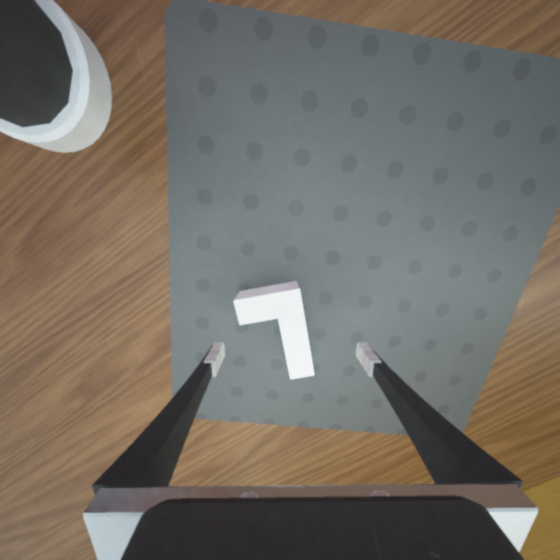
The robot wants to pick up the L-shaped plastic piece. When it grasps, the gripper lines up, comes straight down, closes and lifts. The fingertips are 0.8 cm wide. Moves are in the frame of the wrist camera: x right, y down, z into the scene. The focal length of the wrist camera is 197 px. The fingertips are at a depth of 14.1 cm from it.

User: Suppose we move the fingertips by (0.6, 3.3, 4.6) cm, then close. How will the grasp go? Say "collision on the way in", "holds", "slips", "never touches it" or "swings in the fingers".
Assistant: holds
